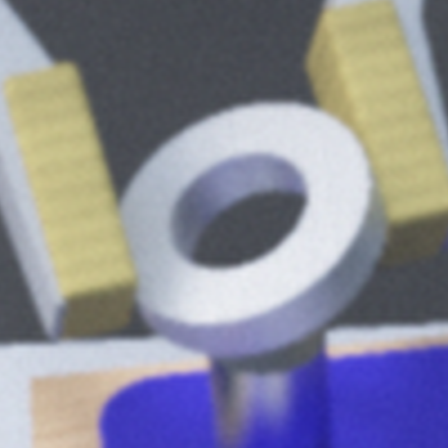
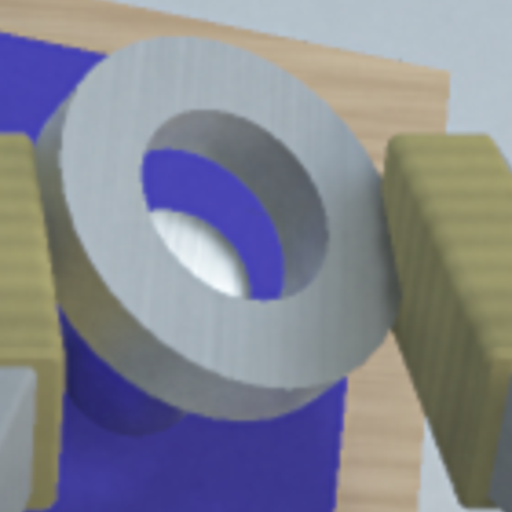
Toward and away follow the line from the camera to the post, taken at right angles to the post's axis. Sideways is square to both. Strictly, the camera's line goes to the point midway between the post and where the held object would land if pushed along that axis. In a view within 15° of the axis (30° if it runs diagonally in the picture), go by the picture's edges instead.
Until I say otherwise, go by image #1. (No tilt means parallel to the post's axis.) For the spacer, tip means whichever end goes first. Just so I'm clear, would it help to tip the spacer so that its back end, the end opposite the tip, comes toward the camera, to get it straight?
No
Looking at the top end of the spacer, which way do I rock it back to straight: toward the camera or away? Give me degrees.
Away from the camera, 14°
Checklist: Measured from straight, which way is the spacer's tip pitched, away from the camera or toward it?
The tip is pitched 14° away from the camera.
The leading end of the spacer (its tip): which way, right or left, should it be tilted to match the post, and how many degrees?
Left, 17°
